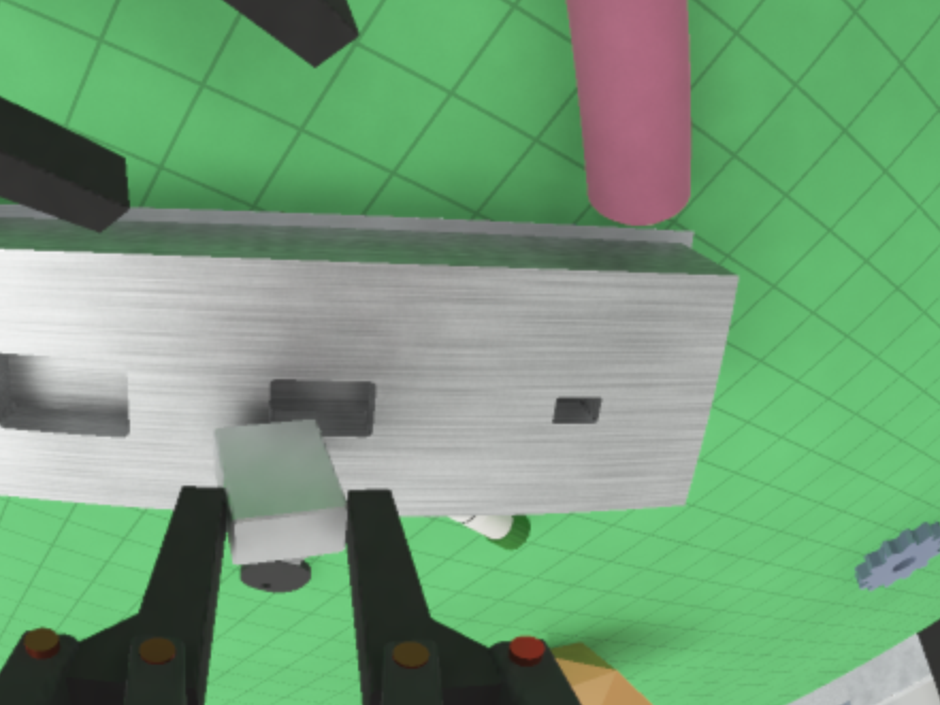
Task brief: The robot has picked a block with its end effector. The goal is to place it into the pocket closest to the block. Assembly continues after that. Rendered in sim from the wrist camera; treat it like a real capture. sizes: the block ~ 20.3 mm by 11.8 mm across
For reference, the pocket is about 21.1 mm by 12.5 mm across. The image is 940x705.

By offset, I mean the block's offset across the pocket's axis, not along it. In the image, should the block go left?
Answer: No
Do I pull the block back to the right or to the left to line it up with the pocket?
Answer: right
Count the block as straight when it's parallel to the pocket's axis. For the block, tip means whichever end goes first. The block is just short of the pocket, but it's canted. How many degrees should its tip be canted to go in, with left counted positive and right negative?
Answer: -12°
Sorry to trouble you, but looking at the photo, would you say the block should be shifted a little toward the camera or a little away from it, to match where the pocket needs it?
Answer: toward
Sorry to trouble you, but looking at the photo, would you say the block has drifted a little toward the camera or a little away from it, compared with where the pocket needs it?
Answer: away
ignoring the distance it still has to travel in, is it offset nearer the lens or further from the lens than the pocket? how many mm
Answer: further from the lens, 6 mm
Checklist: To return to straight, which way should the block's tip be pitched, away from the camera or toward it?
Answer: The tip should be pitched 11° away from the camera.
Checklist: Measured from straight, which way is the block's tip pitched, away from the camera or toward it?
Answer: The tip is pitched 11° toward the camera.
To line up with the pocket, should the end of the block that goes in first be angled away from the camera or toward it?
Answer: away
